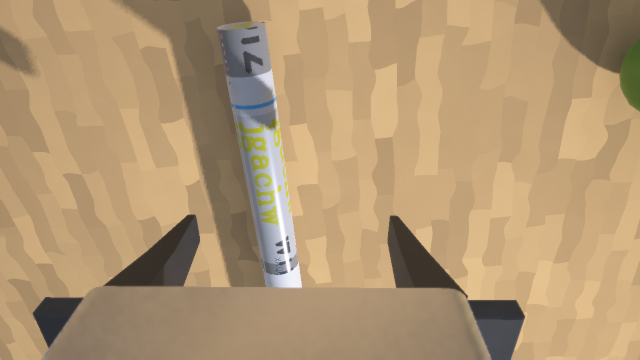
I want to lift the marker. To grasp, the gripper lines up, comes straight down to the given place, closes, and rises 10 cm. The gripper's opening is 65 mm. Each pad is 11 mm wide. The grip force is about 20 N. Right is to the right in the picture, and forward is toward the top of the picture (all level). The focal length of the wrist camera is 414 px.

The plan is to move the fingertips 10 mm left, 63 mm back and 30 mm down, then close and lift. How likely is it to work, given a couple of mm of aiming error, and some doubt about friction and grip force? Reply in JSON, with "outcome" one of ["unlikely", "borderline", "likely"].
{"outcome": "likely"}

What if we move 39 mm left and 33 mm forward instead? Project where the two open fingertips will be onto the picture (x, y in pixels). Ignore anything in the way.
(54, 138) and (268, 139)
